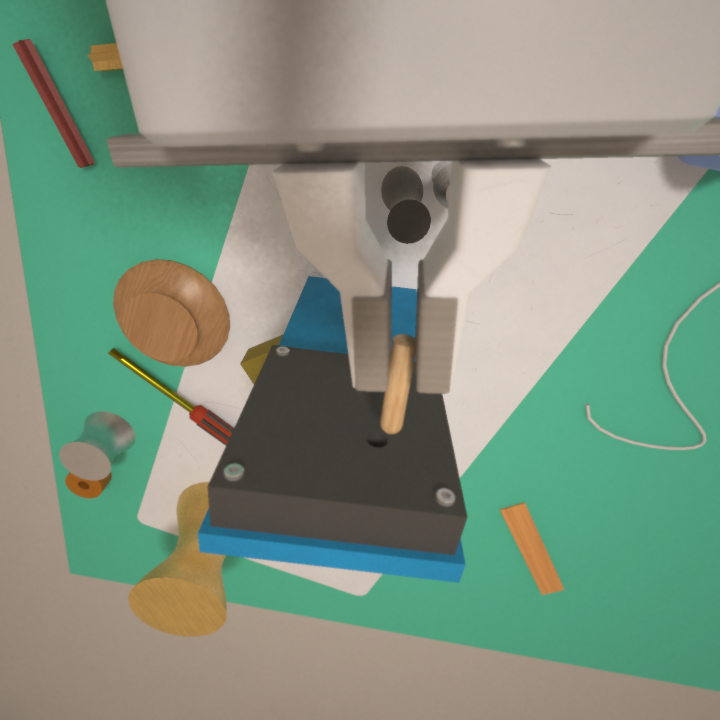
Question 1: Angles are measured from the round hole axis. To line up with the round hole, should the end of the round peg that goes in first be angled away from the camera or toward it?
toward
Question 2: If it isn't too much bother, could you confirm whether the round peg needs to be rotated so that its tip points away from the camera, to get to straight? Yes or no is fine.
No
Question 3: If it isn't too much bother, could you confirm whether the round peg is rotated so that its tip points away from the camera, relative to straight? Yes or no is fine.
Yes
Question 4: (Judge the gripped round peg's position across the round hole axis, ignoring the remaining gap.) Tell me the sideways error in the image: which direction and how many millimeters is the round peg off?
Right, 3.5 mm
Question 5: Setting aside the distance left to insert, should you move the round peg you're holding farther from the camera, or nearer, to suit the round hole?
Farther
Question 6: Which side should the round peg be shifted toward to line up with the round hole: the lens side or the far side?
the far side
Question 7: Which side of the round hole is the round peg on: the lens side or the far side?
the lens side
